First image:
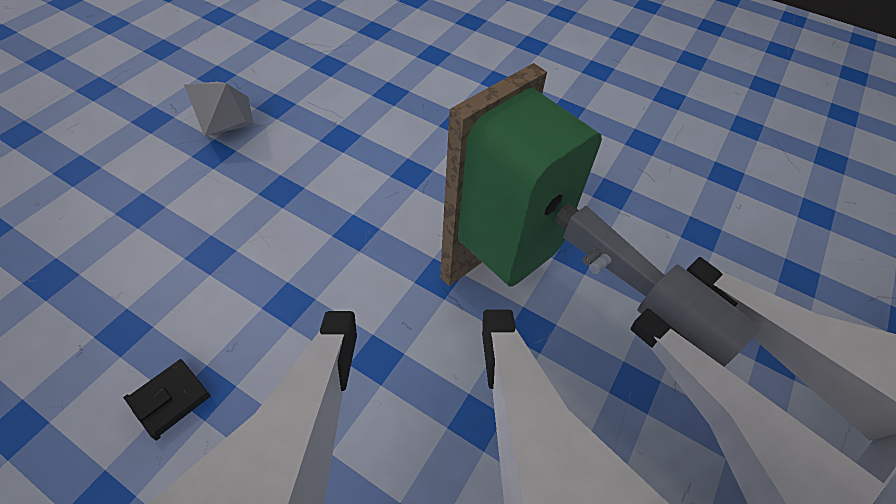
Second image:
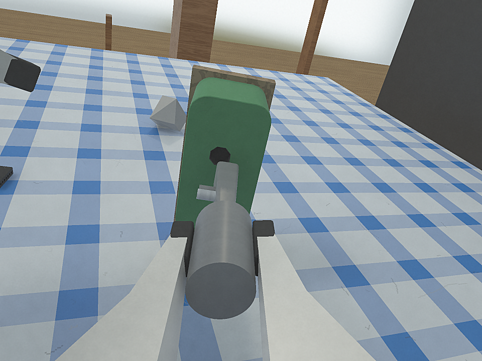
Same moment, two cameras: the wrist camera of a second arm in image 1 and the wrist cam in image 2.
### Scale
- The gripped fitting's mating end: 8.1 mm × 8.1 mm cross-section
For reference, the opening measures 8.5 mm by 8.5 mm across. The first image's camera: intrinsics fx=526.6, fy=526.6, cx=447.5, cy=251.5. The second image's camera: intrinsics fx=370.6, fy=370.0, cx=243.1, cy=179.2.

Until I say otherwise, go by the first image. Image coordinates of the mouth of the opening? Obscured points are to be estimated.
(553, 205)
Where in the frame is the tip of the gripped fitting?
(562, 212)
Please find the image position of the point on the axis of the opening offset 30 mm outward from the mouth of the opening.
(620, 257)
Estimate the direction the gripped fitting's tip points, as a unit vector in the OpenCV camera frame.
[-0.66, -0.63, 0.41]
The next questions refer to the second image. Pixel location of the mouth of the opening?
(219, 156)
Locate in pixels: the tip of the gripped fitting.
(226, 169)
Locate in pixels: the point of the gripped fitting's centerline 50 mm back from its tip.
(223, 241)
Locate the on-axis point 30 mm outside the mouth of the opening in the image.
(217, 191)
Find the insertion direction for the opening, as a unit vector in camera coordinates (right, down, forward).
[-0.02, -0.49, 0.87]
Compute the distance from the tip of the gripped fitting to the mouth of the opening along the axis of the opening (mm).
3 mm
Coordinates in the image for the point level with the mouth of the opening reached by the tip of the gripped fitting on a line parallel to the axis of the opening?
(226, 167)
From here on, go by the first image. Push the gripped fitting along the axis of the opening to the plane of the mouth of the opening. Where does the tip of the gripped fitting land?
(557, 208)
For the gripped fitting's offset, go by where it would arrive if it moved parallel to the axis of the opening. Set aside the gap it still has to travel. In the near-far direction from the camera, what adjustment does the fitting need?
Move it nearer the camera.
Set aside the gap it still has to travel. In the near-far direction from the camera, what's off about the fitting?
It's too far from the camera.
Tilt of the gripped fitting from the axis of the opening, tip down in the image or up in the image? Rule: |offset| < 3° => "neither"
neither
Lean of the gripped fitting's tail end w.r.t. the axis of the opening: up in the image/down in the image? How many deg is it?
down, 0.1°
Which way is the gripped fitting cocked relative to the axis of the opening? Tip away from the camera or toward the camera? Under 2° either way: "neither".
neither
